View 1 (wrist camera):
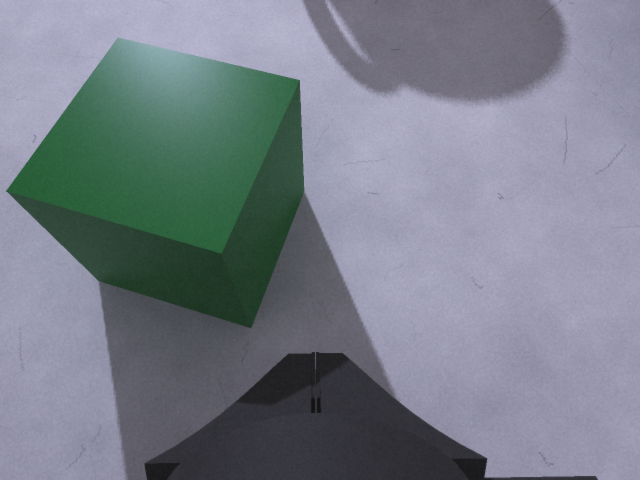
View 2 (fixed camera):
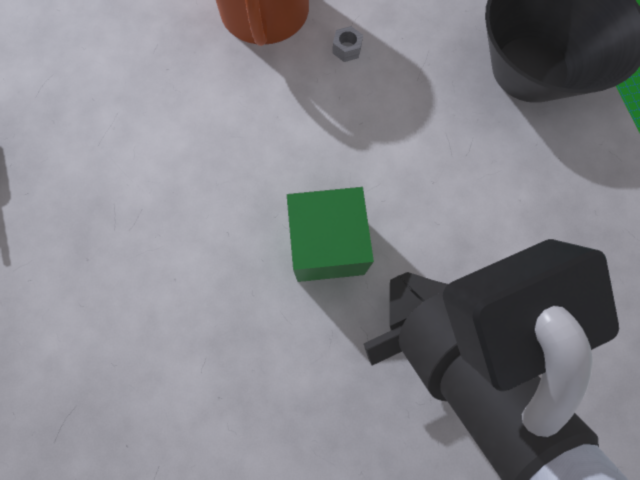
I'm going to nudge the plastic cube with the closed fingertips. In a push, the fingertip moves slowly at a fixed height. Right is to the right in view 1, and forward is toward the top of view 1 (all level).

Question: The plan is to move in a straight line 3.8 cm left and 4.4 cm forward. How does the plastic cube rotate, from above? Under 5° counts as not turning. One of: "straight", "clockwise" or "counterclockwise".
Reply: clockwise
